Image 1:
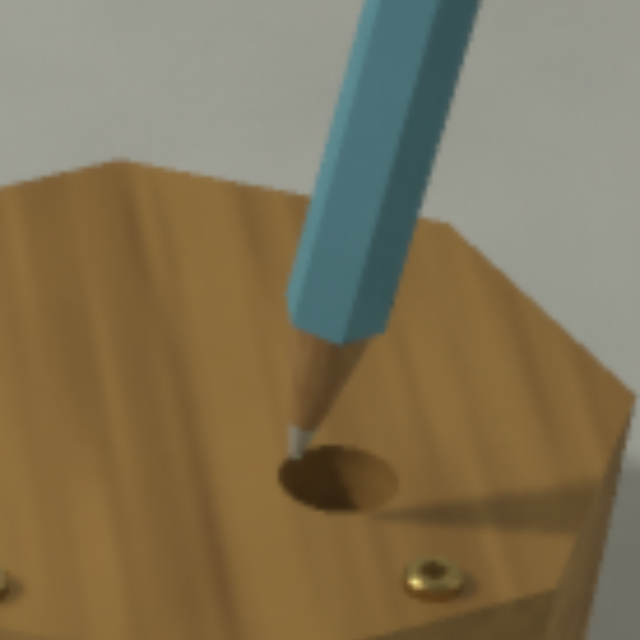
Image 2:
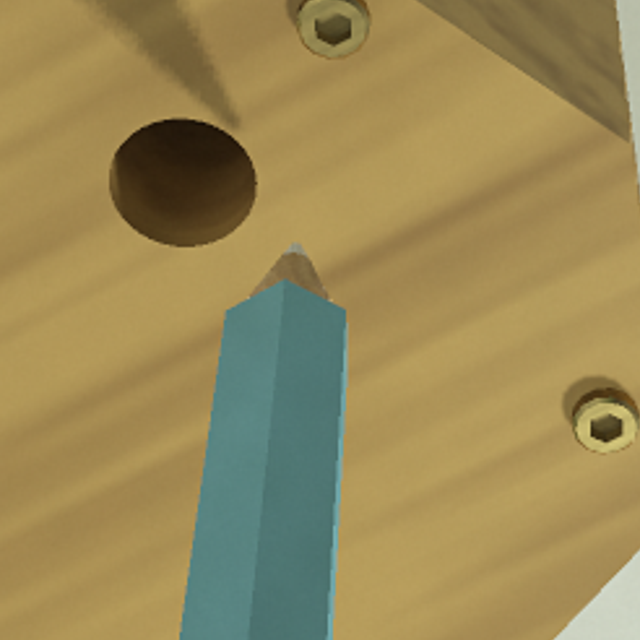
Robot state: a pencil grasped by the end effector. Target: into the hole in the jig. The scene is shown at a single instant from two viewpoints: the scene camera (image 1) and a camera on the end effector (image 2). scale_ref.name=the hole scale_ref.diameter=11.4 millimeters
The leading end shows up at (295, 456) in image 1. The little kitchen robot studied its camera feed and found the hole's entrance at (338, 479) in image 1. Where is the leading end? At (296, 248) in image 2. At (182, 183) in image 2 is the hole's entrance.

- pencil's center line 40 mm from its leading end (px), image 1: (400, 79)
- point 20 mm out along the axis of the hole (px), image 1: (368, 295)
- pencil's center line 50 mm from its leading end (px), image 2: (262, 590)
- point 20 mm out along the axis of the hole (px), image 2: (163, 321)
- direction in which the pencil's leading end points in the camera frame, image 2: [-0.02, -0.41, 0.91]
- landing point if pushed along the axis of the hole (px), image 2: (299, 201)
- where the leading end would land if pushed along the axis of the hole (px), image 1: (285, 521)

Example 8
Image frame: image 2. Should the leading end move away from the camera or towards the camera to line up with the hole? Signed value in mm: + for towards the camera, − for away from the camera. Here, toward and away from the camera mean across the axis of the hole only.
+0.4

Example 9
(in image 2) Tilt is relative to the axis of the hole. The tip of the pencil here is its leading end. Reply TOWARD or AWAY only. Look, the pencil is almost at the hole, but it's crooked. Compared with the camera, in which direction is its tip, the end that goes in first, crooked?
AWAY

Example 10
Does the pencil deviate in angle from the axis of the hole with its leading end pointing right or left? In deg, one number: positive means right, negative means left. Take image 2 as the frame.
+1

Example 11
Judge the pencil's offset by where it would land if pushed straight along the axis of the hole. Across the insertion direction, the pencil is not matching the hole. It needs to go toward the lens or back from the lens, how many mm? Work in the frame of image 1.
Back from the lens, 8.0 mm.

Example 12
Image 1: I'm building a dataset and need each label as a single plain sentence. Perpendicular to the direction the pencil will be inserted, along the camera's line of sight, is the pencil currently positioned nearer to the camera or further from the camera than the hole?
It is positioned nearer to the camera.

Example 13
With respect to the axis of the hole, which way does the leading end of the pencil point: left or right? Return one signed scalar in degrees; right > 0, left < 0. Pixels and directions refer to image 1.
-6

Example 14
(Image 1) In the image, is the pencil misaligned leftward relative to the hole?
Yes

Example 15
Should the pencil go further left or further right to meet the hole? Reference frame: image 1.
right
